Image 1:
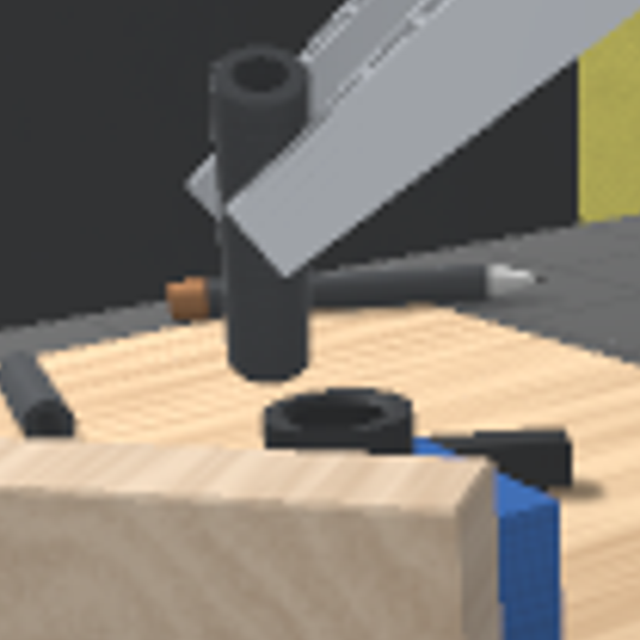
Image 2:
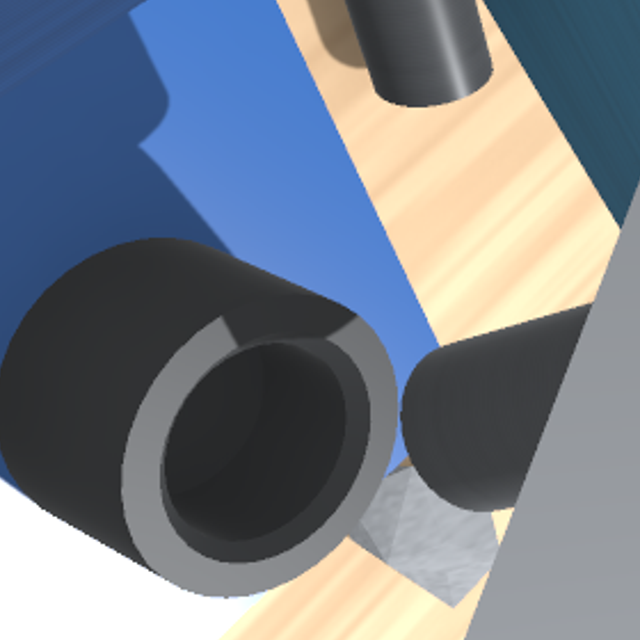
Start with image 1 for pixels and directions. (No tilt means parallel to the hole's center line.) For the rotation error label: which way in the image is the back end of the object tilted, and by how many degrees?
Right, 2°
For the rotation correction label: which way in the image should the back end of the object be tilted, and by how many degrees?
Left, 2°
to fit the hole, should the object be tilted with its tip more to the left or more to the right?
right
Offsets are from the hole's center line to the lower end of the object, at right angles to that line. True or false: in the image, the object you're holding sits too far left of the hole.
True
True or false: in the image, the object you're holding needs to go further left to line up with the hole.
False
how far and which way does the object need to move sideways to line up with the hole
9.9 mm right
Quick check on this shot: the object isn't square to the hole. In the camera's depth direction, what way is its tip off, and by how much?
Away from the camera, 30°
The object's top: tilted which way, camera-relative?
Toward the camera.
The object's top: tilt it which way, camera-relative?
Away from the camera.
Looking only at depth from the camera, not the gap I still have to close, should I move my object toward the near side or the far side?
Toward the far side.
